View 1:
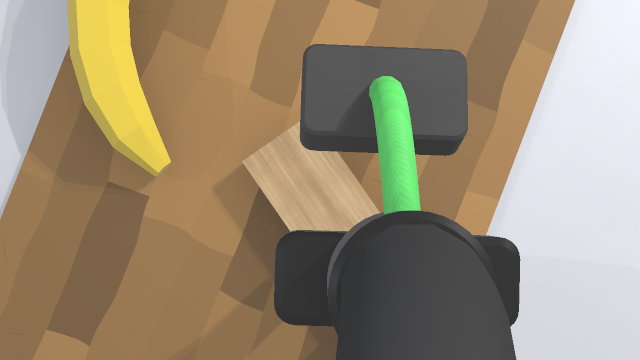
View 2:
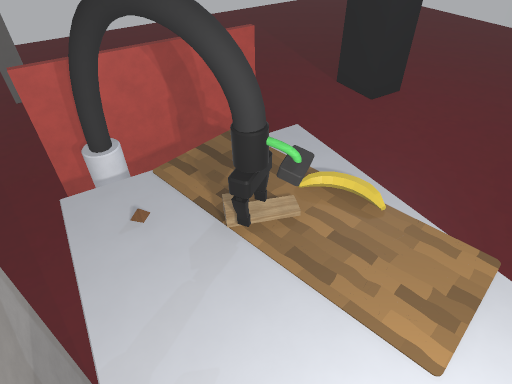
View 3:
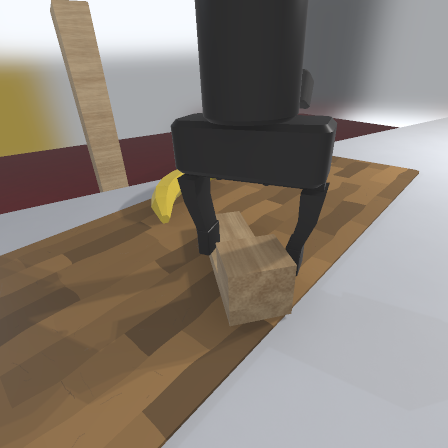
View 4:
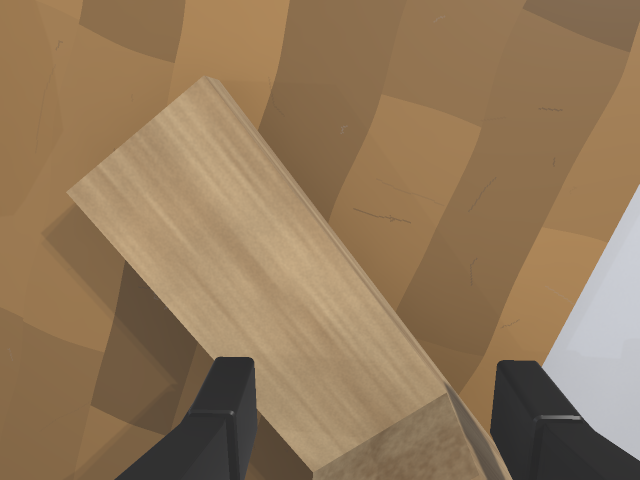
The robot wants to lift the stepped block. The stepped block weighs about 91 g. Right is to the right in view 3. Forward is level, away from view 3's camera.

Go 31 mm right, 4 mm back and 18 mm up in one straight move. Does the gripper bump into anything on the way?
No.
